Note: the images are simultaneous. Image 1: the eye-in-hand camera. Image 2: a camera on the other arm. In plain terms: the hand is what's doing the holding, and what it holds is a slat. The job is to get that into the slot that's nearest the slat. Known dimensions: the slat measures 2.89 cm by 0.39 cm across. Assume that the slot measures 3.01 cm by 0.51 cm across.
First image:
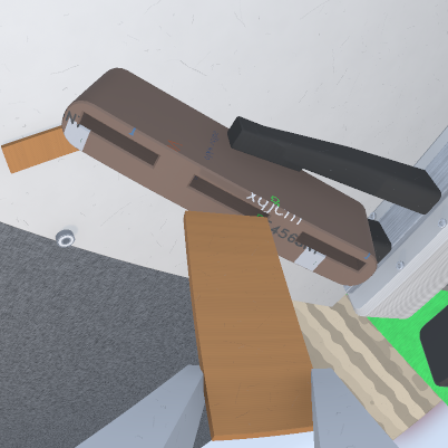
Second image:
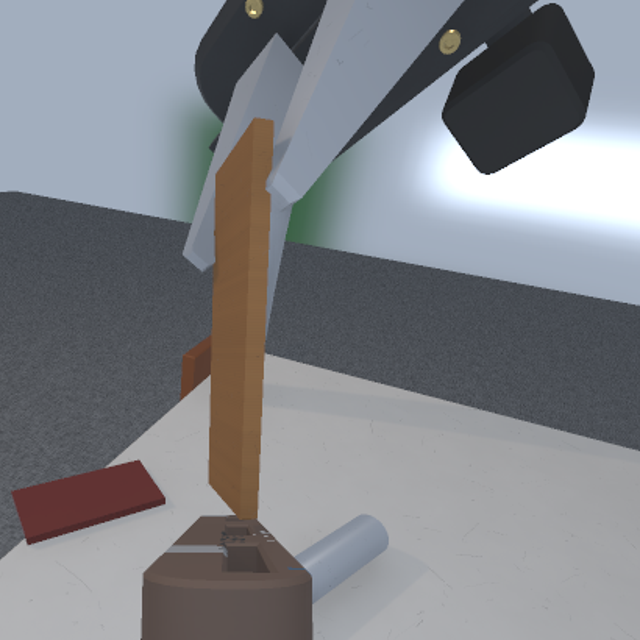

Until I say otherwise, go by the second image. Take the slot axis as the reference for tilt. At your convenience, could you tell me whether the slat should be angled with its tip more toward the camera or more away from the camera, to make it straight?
Toward
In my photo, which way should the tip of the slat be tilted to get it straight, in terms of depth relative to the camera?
Toward the camera
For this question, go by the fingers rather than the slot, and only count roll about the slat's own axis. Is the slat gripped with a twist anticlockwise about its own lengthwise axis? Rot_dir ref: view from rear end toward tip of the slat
No
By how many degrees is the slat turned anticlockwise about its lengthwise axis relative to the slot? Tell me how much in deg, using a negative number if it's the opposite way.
16
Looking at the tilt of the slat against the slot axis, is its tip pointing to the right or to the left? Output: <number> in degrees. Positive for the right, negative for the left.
-2
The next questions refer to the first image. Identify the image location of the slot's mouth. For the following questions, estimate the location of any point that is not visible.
(229, 201)
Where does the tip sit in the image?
(225, 217)
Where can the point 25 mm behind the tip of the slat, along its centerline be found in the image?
(236, 274)
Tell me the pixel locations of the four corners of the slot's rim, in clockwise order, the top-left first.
(194, 176), (269, 215), (262, 225), (188, 186)
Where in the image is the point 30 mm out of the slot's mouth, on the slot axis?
(217, 259)
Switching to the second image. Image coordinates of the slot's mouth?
(238, 529)
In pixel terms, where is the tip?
(229, 499)
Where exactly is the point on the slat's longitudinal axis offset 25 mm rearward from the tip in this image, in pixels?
(233, 393)
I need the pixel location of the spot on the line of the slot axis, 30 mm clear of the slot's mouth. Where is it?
(238, 403)
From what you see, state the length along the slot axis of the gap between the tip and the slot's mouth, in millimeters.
6.9
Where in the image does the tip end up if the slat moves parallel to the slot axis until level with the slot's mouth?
(229, 529)
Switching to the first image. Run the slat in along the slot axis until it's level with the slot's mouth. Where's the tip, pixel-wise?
(228, 206)
